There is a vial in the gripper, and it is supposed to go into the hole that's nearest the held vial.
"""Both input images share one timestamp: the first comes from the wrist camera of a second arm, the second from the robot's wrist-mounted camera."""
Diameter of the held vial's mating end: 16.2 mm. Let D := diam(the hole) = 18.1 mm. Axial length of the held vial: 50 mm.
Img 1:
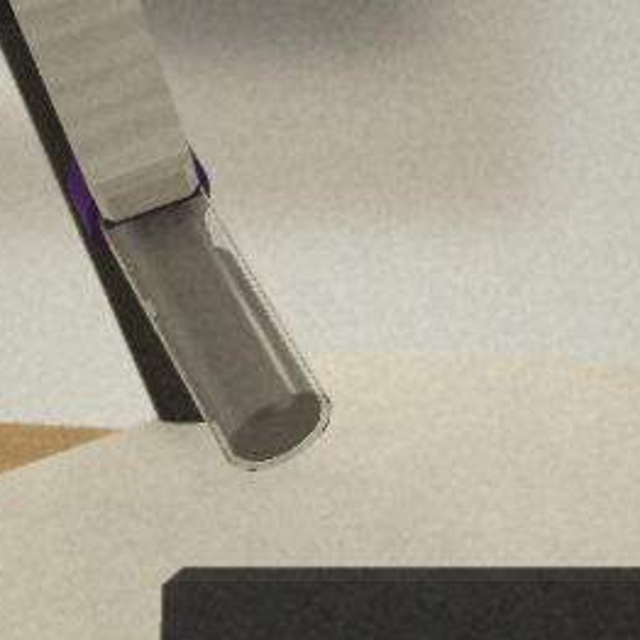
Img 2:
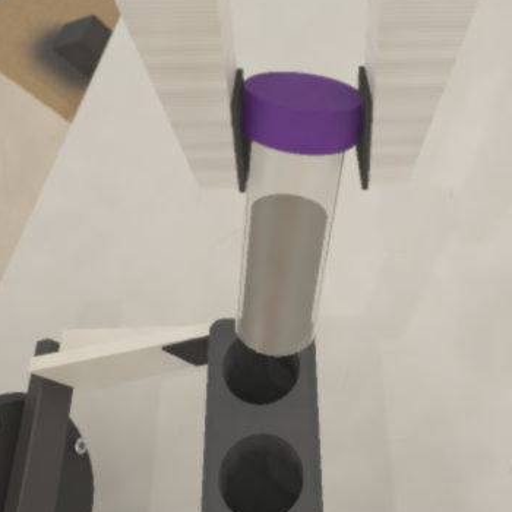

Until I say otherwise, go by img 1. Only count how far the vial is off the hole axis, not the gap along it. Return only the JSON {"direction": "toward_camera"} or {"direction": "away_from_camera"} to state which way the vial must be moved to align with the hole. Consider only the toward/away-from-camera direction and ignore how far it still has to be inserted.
{"direction": "toward_camera"}
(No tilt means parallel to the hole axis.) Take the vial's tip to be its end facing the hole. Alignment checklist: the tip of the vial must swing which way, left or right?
left
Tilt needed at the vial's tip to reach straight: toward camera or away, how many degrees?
Away, 9°
